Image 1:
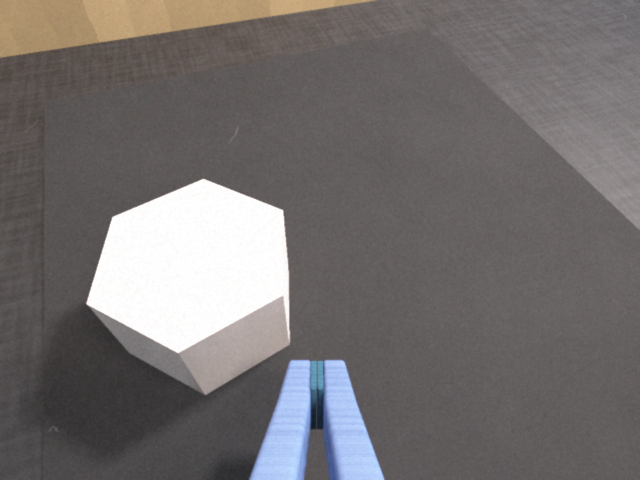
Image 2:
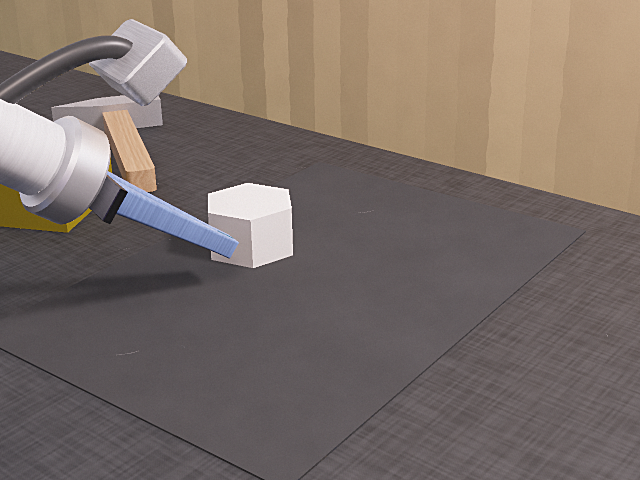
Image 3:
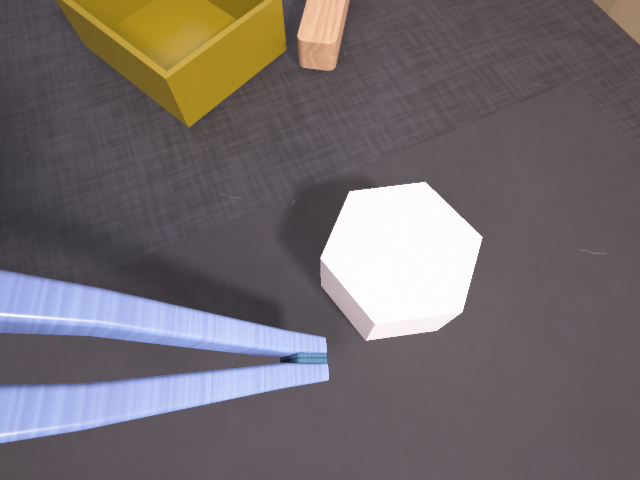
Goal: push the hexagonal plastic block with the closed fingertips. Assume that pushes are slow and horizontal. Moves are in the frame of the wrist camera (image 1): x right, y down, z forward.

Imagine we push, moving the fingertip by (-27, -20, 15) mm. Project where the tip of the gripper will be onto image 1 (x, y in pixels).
(240, 308)

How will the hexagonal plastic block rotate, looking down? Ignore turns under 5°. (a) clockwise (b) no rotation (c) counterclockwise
b
